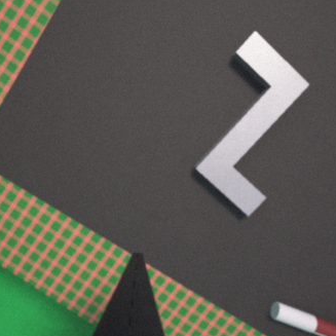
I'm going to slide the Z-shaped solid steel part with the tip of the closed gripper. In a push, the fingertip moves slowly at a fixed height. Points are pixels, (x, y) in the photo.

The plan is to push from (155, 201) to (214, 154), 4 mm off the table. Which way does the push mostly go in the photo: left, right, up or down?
right

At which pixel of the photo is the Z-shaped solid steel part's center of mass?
(249, 127)

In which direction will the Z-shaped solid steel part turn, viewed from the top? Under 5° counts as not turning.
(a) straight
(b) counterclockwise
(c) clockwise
a
